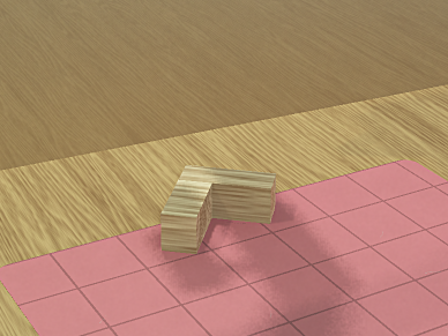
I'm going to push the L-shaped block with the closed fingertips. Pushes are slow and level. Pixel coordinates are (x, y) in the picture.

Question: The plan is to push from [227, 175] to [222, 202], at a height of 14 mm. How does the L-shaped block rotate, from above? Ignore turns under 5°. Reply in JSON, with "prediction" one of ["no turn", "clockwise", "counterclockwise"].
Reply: {"prediction": "clockwise"}

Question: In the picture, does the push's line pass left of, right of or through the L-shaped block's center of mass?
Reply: Right of it

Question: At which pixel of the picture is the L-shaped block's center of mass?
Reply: [210, 203]

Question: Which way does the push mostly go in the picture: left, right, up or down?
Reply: down
